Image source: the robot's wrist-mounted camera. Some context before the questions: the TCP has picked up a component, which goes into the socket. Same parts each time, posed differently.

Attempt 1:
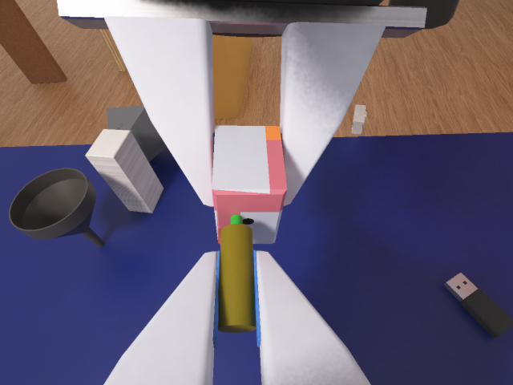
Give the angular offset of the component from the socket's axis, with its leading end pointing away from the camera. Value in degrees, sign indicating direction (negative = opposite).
0

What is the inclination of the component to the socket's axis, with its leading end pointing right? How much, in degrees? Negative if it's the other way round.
0

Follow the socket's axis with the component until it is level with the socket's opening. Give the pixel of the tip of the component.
(236, 217)

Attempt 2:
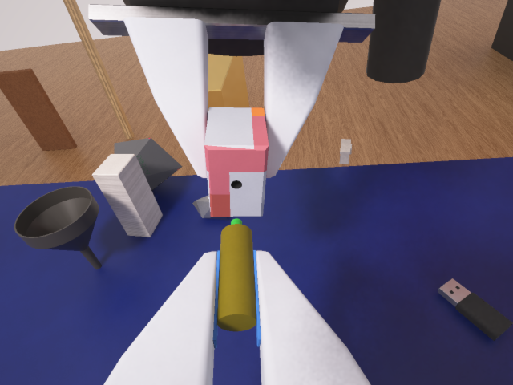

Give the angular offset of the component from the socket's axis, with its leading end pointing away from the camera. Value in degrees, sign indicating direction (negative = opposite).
0

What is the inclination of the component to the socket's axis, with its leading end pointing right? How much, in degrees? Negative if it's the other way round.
0

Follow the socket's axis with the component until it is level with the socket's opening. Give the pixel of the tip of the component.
(236, 184)

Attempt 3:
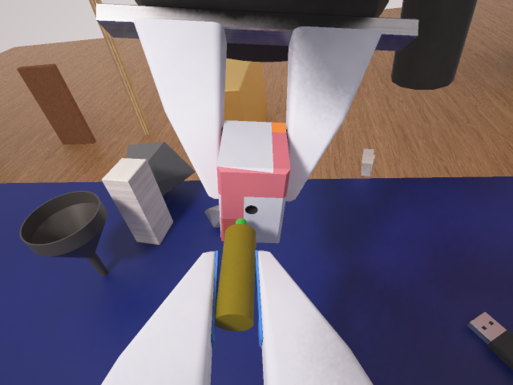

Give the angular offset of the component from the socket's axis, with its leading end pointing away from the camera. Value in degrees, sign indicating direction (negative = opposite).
0

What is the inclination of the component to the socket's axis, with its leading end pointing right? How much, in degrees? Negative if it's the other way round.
+1

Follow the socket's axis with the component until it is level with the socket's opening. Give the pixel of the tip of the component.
(241, 215)

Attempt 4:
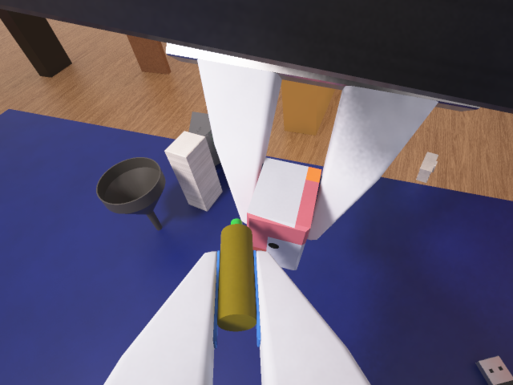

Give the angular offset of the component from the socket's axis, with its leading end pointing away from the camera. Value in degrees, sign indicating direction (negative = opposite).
+13

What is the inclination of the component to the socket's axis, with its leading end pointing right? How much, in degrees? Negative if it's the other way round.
-16

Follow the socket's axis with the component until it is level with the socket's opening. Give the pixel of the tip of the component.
(239, 213)

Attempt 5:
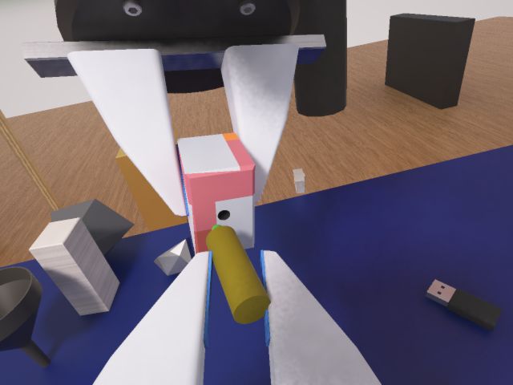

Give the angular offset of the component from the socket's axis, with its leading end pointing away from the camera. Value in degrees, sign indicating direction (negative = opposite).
0

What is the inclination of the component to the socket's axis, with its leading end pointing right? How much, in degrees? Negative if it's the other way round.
-4

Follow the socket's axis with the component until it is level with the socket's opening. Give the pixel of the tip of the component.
(216, 225)

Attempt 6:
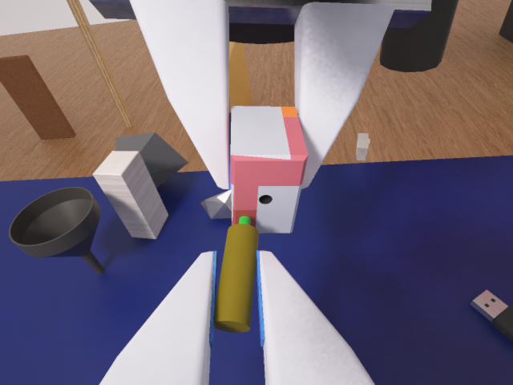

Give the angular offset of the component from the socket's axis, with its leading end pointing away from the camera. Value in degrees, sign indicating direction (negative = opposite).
-5

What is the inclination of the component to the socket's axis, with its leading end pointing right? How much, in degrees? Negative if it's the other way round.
+8

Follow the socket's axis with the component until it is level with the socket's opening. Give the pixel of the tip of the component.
(245, 214)

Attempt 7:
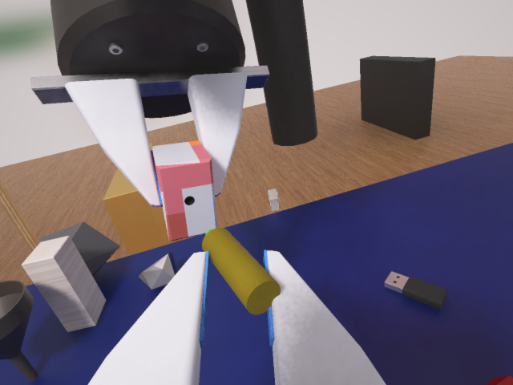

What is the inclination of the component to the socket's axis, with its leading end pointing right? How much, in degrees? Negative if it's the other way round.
-10

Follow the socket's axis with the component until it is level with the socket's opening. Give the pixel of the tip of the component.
(193, 194)

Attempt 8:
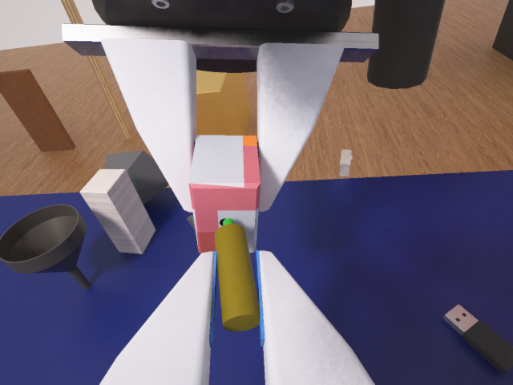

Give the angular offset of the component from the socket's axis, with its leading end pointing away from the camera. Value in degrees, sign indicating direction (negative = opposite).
-1

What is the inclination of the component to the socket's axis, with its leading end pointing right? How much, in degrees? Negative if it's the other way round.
-7

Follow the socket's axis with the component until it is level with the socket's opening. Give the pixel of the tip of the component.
(228, 217)
